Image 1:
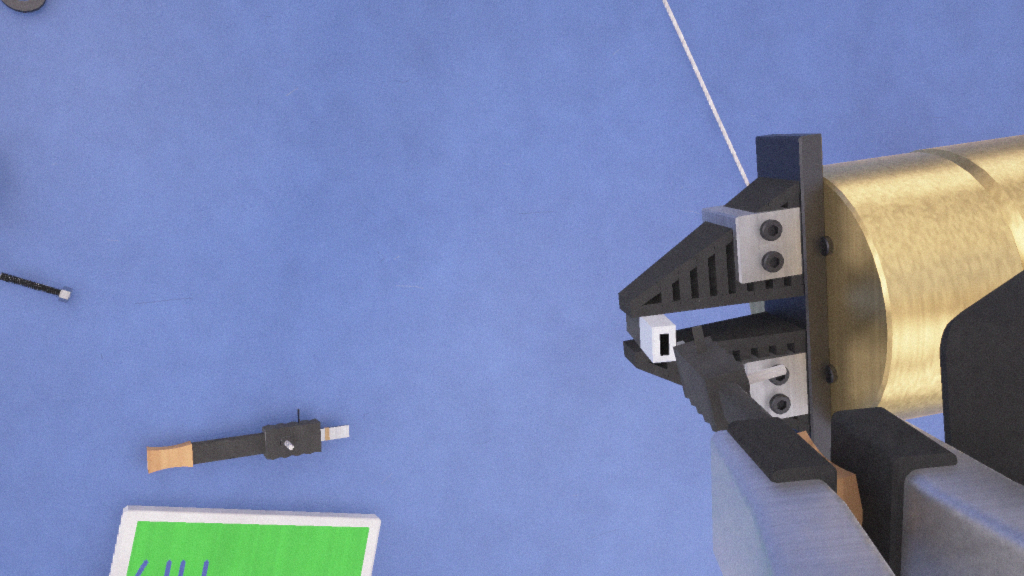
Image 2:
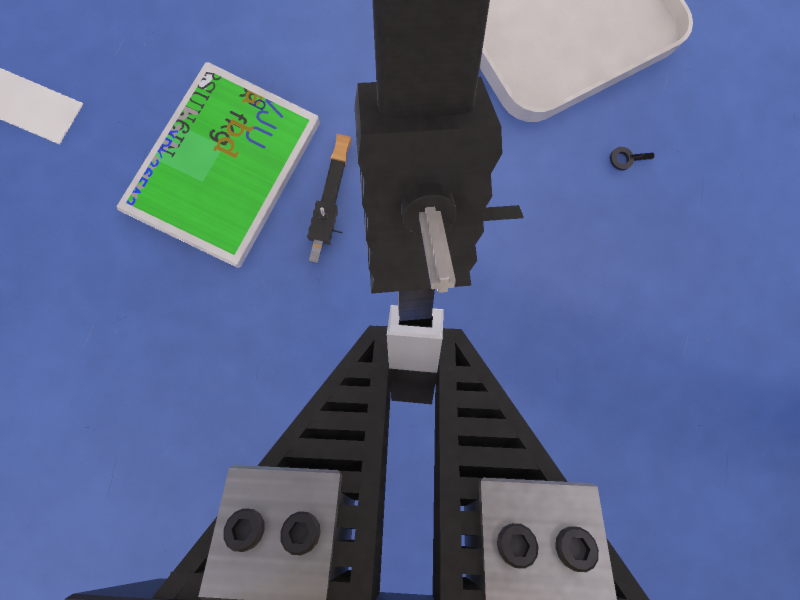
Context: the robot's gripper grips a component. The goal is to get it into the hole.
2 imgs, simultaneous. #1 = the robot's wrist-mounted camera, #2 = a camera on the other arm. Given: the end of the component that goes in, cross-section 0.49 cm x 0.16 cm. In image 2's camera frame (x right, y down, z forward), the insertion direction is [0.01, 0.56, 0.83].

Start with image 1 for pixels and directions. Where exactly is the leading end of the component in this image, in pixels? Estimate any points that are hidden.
[681, 350]
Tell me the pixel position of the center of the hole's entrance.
[664, 344]
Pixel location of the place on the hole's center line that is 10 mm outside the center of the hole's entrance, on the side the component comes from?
[676, 357]
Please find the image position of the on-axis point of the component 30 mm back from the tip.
[725, 395]
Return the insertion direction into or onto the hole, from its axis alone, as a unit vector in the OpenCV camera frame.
[-0.06, -0.20, 0.98]
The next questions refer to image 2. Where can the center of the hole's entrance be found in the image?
[415, 320]
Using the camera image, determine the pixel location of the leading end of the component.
[414, 315]
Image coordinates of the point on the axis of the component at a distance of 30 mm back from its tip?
[423, 136]
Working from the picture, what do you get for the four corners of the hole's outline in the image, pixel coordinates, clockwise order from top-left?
[399, 313], [433, 315], [432, 327], [398, 325]
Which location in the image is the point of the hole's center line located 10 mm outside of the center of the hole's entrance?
[417, 284]
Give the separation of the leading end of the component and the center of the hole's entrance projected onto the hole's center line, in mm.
5.6 mm
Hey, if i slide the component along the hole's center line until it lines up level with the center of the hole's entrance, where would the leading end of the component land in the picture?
[414, 333]
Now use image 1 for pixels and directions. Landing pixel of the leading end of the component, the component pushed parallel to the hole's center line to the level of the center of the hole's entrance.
[674, 344]
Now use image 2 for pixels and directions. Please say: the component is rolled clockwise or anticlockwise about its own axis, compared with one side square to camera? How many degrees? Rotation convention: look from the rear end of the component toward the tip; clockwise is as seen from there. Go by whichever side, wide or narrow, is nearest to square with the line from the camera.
Anticlockwise, 9.1°
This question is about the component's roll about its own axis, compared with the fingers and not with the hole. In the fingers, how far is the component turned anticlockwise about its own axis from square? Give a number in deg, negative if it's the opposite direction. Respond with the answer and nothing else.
11.3
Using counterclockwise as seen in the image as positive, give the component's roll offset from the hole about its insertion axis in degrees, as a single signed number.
11.3
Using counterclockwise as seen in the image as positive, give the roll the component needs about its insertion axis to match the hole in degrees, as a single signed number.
-11.3
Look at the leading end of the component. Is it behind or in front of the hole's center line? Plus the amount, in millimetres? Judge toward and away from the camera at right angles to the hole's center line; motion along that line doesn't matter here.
In front, 2.5 mm
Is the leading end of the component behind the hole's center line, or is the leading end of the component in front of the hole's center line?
In front
